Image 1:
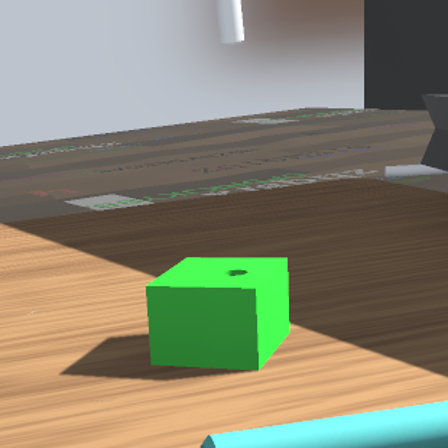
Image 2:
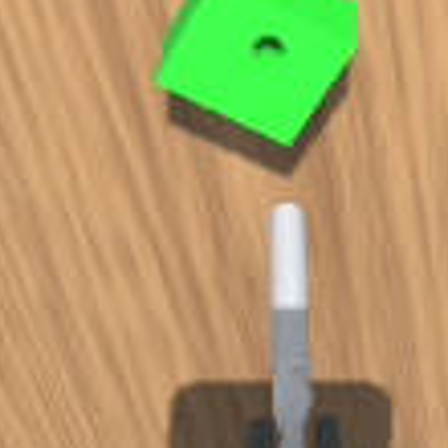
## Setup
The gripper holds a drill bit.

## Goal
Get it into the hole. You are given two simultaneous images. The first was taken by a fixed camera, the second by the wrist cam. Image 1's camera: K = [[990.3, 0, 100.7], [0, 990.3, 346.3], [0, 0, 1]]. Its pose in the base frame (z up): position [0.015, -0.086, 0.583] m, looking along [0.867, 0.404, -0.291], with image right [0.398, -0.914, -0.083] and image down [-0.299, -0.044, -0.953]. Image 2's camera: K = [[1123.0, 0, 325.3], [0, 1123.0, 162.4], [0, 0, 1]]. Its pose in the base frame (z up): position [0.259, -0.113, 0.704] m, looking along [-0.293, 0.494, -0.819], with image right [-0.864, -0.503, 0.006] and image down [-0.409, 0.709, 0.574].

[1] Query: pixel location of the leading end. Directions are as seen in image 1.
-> (232, 44)

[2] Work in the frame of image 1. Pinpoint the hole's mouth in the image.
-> (235, 272)

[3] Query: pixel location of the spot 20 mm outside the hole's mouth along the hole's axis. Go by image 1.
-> (231, 180)

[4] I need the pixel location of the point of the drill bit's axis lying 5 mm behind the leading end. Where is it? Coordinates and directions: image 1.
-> (230, 18)

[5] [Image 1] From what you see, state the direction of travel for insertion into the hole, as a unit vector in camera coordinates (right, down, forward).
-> [0.08, 0.95, 0.29]

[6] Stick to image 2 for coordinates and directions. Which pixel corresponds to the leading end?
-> (286, 214)

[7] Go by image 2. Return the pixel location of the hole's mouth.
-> (268, 49)

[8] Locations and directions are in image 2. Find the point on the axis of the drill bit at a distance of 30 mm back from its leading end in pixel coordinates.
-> (291, 384)

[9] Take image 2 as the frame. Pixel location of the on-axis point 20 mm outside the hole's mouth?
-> (264, 111)

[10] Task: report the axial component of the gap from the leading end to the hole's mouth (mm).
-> 47.7 mm

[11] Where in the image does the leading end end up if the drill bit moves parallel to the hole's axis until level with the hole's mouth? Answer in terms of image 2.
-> (292, 46)

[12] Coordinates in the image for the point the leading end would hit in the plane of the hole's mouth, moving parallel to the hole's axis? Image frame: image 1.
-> (242, 276)

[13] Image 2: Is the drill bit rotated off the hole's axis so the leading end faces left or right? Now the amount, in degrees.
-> left, 3 degrees

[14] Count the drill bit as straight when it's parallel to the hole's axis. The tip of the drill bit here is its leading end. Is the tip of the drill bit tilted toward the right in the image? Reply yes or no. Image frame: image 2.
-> no

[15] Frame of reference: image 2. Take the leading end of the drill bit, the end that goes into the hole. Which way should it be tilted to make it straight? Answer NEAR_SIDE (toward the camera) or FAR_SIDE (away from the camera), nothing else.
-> FAR_SIDE

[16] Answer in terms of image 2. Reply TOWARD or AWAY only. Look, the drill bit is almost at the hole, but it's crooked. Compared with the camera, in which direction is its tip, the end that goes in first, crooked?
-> TOWARD

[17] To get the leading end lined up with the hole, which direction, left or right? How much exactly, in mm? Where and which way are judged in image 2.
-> left, 4.2 mm

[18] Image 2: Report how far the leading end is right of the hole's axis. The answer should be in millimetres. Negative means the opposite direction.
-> 4.2

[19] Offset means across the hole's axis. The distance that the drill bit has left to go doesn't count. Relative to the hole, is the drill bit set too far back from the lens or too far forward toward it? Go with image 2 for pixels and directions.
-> Too far forward toward the lens, 0.9 mm.

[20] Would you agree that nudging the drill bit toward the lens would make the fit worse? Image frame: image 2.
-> Yes

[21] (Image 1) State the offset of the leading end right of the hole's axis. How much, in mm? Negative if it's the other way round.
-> 1.6

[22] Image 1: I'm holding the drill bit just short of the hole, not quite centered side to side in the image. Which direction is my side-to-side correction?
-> Leftward.
